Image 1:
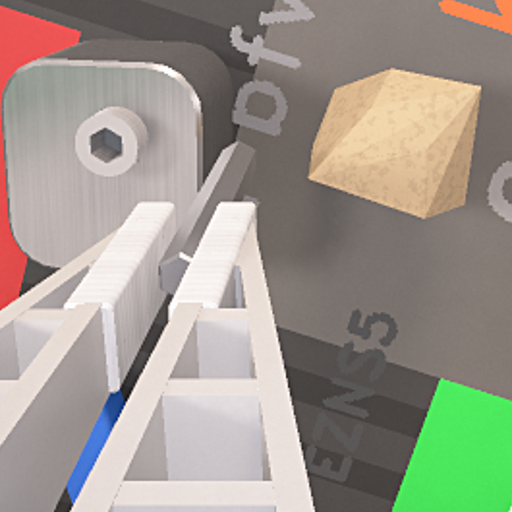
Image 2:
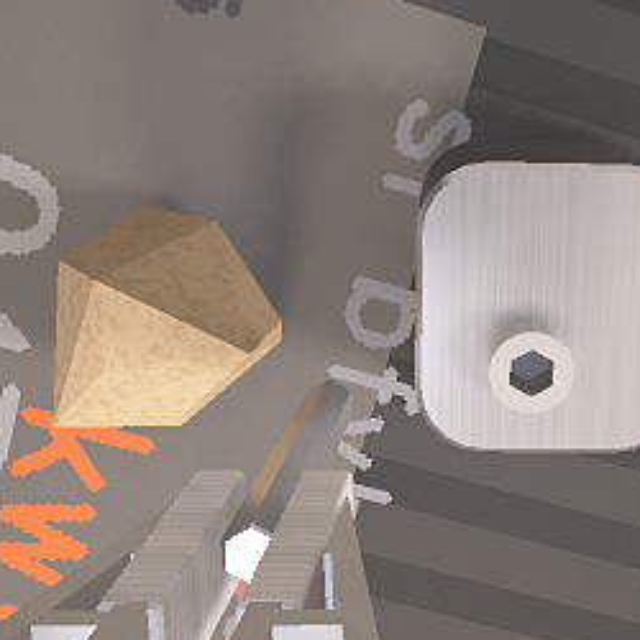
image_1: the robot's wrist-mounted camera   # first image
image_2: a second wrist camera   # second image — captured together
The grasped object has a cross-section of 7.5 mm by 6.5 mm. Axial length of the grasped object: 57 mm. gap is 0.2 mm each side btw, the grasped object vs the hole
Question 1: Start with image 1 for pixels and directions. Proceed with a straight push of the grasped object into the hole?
No. Swing the grasped object's back end 3° left, pivoting on its tip. Shift the grasped object 31.3 mm left and 0.7 mm toward the bottom of the picture. Then guide it straight in.
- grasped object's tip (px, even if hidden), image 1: (240, 157)
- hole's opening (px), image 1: (106, 145)
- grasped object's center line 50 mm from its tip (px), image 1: (190, 259)
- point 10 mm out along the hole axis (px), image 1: (89, 158)
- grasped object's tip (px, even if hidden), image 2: (330, 402)
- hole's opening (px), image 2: (531, 373)
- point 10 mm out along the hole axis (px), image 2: (536, 392)
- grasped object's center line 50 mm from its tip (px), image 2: (264, 532)
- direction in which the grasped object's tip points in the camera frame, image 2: [0.01, -0.26, 0.97]
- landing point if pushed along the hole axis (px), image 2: (336, 380)
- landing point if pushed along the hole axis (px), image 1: (250, 144)
